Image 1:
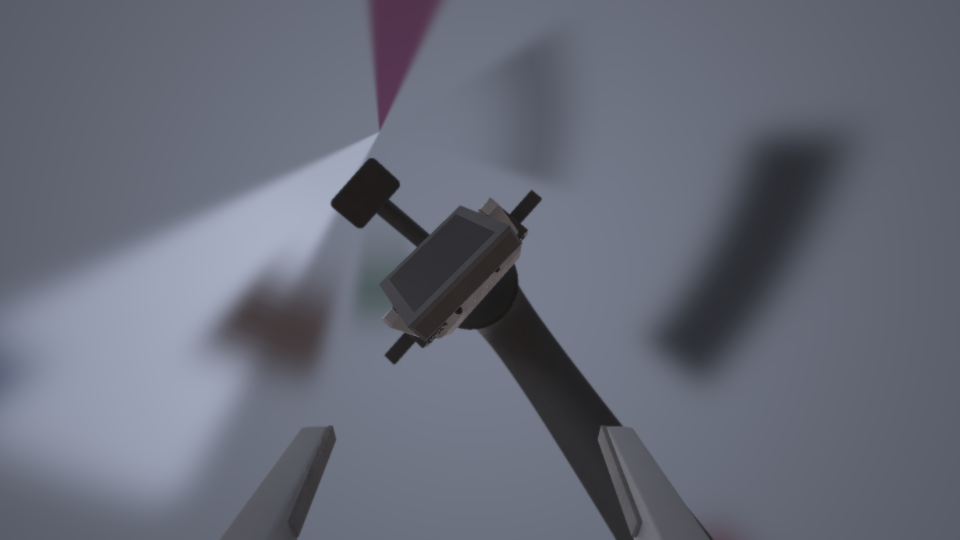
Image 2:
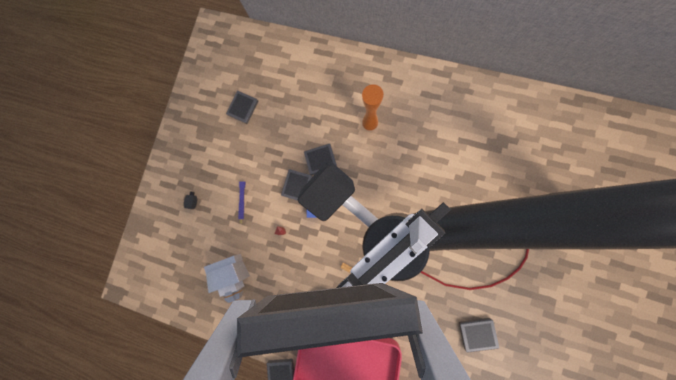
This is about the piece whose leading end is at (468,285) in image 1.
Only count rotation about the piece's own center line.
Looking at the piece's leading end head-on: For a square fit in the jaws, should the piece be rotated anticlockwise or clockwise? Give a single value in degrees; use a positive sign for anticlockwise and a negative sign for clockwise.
5.8
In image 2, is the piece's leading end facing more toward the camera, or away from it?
away
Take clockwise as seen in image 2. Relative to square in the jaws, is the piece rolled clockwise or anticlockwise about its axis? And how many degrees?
5.8 degrees anticlockwise
